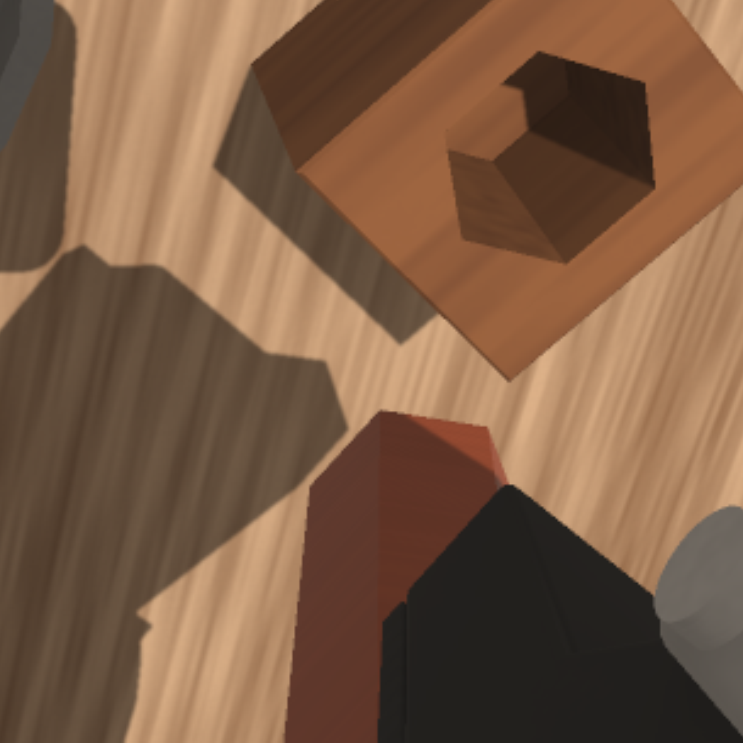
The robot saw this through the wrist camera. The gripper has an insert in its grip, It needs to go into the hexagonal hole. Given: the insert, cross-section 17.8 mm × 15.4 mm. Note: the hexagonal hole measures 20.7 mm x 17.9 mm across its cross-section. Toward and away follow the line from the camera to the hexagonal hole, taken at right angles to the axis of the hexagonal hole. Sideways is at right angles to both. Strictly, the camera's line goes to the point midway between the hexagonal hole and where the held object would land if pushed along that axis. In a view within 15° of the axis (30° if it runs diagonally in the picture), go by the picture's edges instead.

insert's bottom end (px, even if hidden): [416, 498]
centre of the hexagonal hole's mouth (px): [552, 161]
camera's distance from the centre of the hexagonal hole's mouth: 12.8 cm
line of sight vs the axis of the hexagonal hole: 30.7 degrees
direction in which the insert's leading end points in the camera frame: [-0.03, -0.27, 0.96]
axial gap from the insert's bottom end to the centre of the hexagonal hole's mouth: 11.9 mm
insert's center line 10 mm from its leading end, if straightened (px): [447, 576]
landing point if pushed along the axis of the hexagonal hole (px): [384, 418]
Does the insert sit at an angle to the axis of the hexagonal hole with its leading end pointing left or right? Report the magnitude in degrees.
7.6 degrees right
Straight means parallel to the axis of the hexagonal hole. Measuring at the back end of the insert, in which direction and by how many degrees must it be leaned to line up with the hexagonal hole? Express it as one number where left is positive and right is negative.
-7.6°
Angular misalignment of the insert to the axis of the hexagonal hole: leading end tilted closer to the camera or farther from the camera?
farther
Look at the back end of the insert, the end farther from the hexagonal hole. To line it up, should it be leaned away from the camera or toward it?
Away
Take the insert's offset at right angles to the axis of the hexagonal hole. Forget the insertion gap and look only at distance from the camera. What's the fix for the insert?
Move it toward the camera.
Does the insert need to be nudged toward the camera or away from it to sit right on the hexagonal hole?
Toward it
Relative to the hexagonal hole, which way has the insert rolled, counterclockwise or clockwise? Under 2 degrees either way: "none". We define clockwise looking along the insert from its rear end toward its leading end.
counterclockwise
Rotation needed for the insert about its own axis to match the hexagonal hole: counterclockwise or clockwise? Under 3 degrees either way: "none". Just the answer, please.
clockwise
